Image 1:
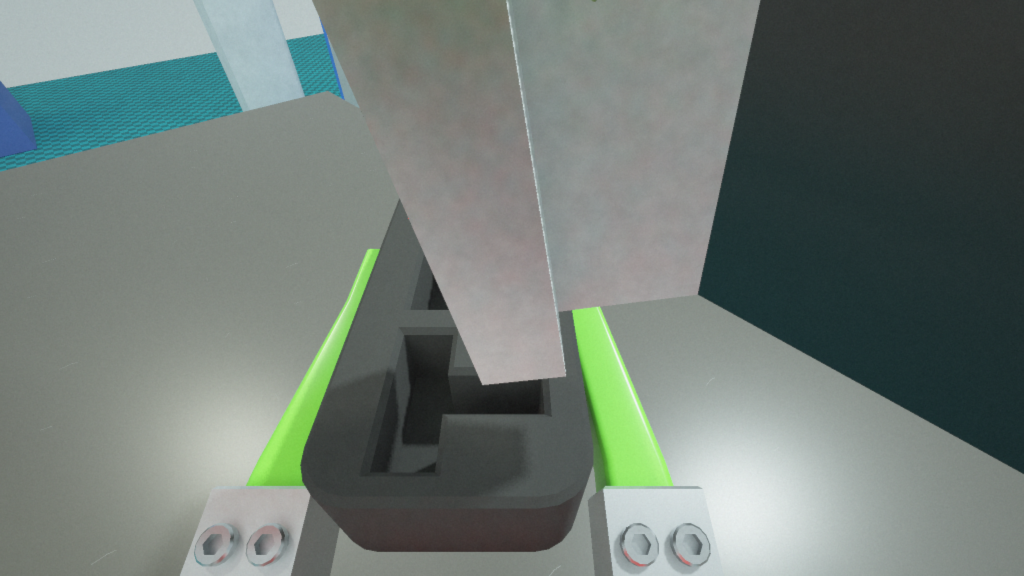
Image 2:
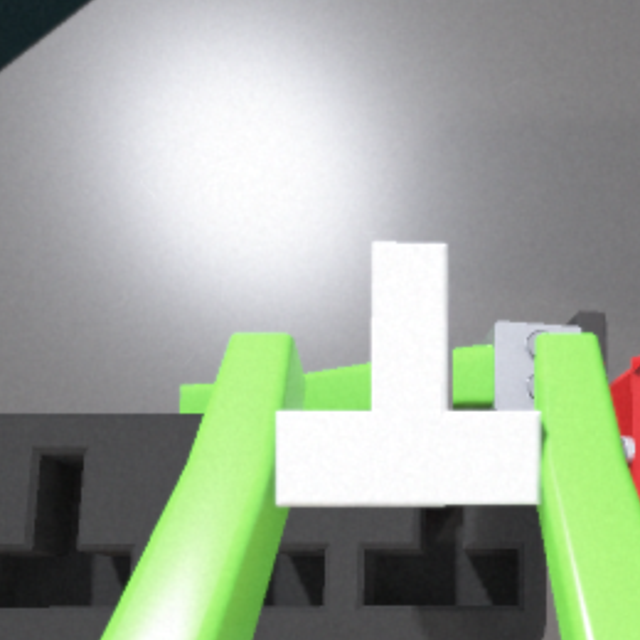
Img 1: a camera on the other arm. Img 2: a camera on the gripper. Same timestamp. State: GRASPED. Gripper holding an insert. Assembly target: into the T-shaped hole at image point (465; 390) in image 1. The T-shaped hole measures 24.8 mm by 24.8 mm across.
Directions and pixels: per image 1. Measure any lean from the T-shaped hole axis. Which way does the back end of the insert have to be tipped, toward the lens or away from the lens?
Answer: Away from the lens
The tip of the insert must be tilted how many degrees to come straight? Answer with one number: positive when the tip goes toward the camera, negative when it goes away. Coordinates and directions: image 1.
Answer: +3°
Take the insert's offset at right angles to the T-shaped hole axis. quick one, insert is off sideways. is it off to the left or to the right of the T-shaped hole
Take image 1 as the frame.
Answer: to the right
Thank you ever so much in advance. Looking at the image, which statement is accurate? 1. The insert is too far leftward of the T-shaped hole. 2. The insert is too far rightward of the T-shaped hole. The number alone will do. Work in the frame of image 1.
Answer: 2
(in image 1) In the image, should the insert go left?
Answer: Yes
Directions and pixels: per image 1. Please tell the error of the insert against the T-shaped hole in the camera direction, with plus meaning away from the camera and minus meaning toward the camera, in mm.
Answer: +1.2 mm
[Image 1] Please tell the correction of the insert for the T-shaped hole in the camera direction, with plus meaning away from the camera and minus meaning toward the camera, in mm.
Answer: -1.2 mm
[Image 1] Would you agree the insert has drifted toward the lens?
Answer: No
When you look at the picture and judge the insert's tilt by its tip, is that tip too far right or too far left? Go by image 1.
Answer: The tip is too far right.
